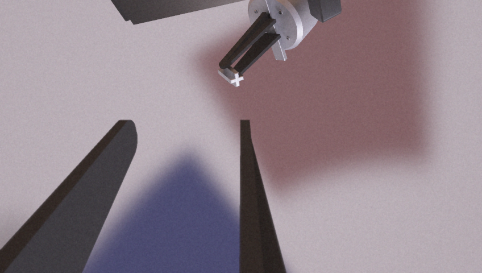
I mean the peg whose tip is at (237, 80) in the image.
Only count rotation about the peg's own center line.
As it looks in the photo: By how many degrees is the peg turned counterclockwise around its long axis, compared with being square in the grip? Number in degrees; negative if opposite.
-18
